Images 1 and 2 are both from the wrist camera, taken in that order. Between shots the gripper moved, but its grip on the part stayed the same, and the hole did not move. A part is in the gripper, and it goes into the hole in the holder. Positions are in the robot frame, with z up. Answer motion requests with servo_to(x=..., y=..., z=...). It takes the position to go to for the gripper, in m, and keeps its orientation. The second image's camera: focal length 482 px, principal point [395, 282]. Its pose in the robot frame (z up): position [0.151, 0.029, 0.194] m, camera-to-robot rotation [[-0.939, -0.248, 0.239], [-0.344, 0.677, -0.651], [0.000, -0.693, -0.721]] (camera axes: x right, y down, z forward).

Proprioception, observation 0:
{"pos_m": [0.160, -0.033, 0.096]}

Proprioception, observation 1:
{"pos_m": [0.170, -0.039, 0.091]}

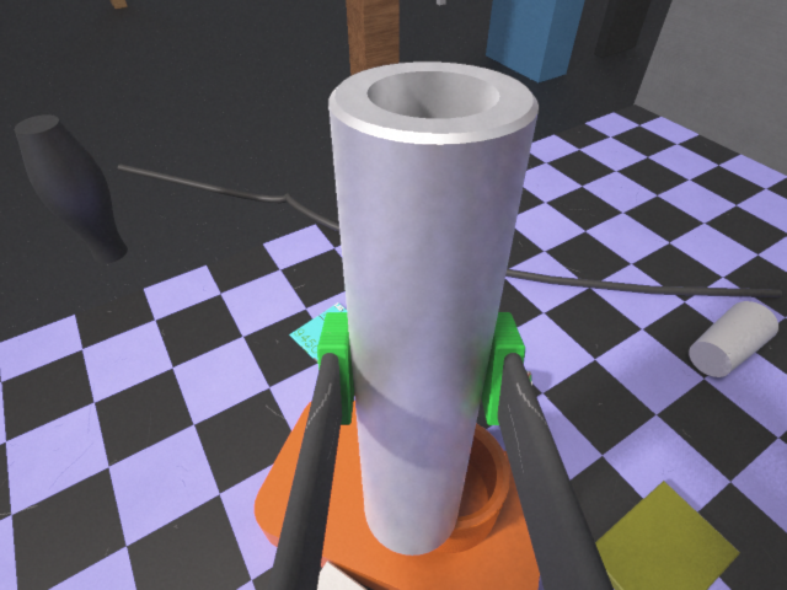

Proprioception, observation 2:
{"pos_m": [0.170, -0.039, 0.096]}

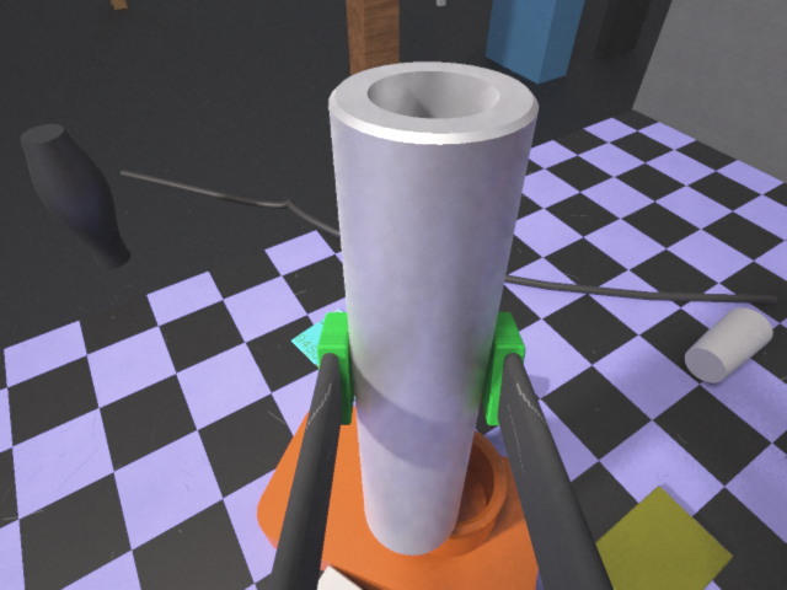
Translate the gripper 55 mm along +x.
servo_to(x=0.225, y=-0.039, z=0.096)
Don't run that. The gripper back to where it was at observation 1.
servo_to(x=0.170, y=-0.039, z=0.091)
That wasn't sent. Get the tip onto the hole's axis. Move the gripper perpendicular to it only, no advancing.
servo_to(x=0.161, y=-0.057, z=0.096)
